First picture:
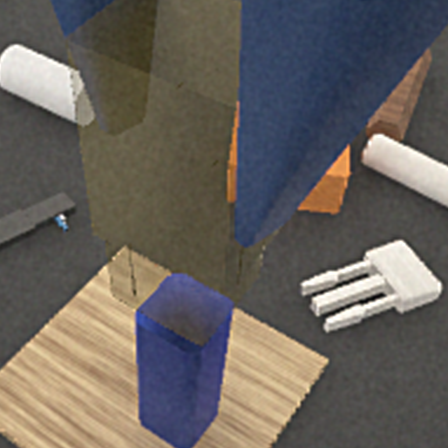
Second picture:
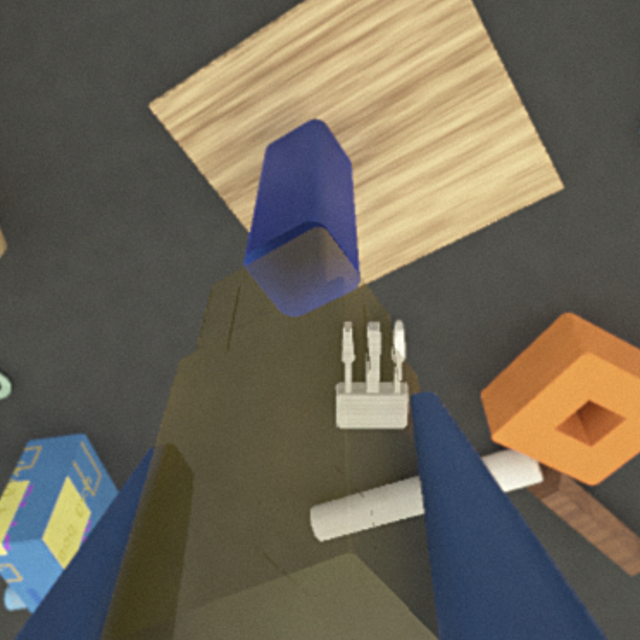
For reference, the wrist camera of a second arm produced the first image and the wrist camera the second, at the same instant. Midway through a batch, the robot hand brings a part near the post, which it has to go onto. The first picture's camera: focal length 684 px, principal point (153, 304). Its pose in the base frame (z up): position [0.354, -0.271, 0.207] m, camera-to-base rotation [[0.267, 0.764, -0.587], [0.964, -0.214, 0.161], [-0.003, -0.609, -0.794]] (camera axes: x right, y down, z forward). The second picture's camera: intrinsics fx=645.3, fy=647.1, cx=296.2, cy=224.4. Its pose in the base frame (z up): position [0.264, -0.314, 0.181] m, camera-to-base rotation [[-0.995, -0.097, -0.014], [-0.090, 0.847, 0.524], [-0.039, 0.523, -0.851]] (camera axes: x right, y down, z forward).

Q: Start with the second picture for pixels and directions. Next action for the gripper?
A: It's lined up and straight, so slide it straight on.

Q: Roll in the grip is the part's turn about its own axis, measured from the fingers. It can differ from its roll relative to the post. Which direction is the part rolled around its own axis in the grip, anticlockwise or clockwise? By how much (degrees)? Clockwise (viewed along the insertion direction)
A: anticlockwise, 15 degrees

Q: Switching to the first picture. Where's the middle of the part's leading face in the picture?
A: (186, 283)

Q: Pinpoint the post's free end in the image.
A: (184, 311)

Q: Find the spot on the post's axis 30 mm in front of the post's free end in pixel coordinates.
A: (189, 224)

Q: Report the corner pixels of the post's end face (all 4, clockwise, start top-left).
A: (174, 268), (239, 304), (195, 358), (128, 318)

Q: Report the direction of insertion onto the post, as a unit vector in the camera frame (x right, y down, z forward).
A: [0.00, 0.61, 0.79]

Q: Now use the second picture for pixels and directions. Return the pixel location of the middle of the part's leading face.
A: (301, 303)

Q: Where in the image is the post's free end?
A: (302, 271)

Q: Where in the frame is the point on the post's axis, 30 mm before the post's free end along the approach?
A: (296, 377)

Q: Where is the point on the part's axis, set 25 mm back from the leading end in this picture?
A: (296, 399)

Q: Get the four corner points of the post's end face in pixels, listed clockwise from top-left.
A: (236, 258), (317, 215), (367, 283), (289, 321)

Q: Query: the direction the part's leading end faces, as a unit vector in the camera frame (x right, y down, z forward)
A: [0.04, -0.50, 0.86]

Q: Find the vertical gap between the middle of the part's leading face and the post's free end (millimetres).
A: 10.3 mm

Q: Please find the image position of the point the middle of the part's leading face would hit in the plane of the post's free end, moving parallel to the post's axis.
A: (303, 271)

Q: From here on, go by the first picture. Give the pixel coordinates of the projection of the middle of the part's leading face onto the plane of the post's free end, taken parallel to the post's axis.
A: (184, 310)
